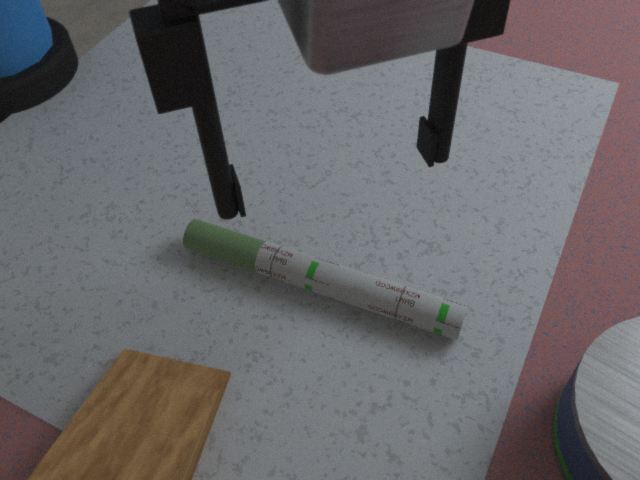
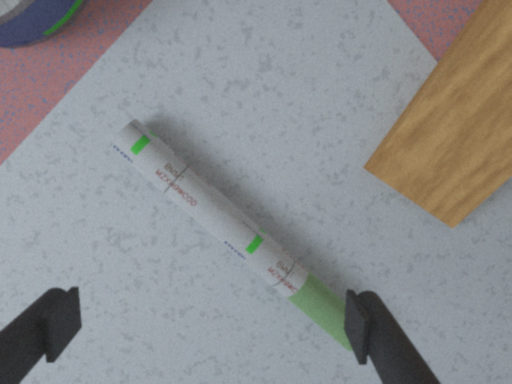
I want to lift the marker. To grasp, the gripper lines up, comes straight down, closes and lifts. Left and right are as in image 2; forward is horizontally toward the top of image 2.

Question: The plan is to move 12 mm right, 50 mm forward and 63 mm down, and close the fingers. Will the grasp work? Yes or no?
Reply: No

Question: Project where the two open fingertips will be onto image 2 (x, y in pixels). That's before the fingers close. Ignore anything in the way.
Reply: (162, 127) and (342, 130)

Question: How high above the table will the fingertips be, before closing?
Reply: 5 mm

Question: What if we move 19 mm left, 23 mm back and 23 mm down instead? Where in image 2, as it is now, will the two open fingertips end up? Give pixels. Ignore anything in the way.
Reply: (62, 334) and (275, 336)

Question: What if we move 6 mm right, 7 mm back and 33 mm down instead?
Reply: (135, 281) and (337, 283)
